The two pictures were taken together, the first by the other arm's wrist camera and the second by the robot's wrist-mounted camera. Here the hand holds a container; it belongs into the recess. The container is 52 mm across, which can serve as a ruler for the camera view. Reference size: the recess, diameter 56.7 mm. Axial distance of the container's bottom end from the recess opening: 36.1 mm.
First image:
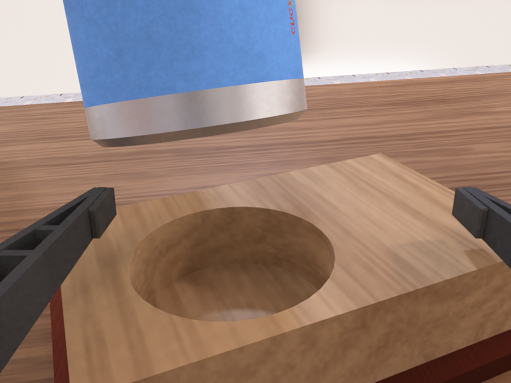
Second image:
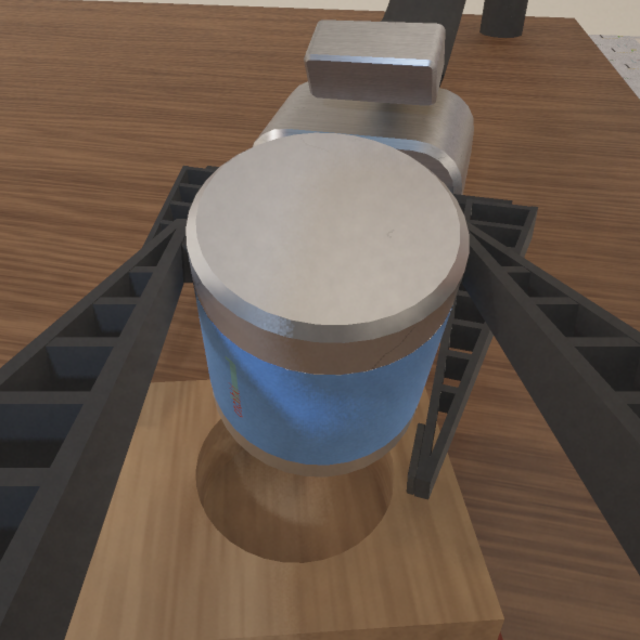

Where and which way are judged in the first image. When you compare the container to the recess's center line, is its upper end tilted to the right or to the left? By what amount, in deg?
Left, 4 degrees

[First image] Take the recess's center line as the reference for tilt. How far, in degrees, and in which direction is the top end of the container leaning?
4° to the left

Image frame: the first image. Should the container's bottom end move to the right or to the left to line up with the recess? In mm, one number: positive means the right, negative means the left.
+5.2

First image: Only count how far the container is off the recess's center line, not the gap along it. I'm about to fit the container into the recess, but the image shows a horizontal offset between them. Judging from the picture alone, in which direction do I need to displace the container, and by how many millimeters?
Right, 5.2 mm.

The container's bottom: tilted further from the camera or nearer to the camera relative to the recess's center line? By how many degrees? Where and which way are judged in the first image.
Nearer, 15 degrees

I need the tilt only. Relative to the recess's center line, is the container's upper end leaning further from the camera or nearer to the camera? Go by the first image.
Further

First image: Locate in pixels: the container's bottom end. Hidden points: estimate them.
[202, 130]

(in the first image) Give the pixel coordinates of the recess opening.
[231, 253]

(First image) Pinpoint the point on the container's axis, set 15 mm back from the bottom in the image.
[192, 68]

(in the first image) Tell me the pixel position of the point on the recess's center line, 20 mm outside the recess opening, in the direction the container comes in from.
[227, 188]

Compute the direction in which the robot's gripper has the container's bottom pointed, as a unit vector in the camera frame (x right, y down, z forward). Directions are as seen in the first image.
[0.13, 0.97, 0.19]

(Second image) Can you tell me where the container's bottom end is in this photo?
[314, 376]

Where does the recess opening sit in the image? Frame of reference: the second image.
[294, 464]

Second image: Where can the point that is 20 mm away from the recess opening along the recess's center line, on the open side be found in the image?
[294, 417]

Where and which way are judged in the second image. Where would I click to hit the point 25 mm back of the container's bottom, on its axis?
[318, 321]

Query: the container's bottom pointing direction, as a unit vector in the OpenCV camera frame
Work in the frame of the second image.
[0.00, 0.68, 0.73]

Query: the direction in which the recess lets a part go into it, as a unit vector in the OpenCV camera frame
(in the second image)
[0.01, 0.85, 0.53]

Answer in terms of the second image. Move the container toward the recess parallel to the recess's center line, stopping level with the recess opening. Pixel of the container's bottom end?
[312, 467]

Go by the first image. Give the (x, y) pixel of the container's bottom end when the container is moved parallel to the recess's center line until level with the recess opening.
[213, 255]
